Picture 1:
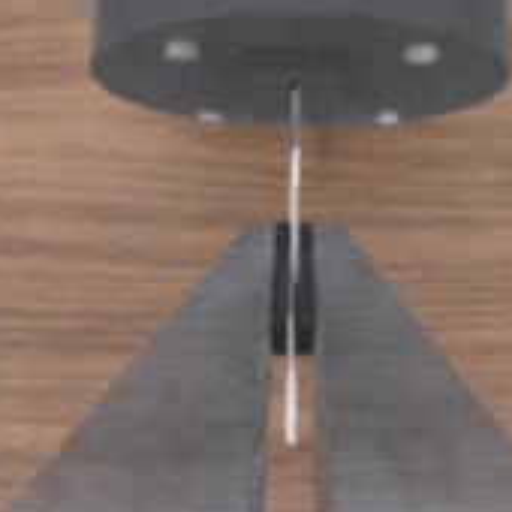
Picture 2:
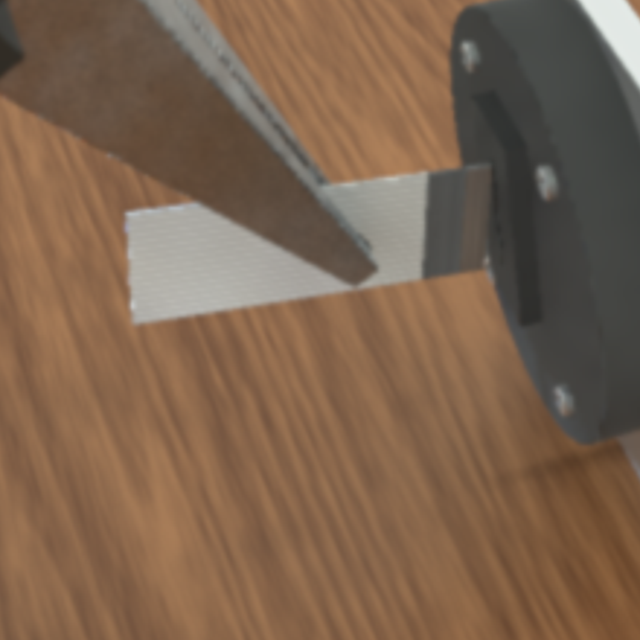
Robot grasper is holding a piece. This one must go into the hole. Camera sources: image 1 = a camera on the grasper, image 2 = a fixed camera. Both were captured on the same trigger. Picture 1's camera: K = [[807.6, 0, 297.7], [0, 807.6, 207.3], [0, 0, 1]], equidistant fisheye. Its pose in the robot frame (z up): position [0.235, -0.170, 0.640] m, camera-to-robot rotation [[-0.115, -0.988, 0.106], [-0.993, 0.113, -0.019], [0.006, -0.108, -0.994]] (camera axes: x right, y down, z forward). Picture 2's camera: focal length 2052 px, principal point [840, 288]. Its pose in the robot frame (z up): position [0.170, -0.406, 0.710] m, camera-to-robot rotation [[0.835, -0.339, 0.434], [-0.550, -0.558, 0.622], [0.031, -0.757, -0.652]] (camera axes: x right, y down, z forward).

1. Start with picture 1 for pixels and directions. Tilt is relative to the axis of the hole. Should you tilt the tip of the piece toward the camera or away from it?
toward

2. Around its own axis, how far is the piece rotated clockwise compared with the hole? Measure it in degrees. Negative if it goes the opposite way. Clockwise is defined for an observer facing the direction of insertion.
+1.6

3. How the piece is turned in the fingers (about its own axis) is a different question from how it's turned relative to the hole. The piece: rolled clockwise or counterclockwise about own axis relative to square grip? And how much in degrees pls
1.6° clockwise

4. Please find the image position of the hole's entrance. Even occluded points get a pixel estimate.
[294, 100]

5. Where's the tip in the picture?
[295, 109]

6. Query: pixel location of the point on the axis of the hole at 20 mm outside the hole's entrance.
[292, 221]

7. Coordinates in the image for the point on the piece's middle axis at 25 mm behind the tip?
[292, 260]

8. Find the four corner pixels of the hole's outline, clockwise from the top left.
[290, 83], [299, 83], [298, 114], [291, 114]

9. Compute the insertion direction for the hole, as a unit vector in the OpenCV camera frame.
[0.01, -0.99, 0.11]

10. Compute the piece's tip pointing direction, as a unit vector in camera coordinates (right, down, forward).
[0.01, -0.97, 0.25]

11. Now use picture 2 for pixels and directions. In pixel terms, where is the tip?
[487, 217]

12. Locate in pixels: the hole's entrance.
[496, 214]

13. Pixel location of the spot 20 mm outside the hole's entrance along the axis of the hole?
[369, 247]

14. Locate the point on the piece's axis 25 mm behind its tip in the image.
[325, 241]

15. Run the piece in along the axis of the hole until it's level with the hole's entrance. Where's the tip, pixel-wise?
[497, 215]

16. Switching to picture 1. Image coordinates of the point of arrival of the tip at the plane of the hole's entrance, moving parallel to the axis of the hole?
[295, 100]
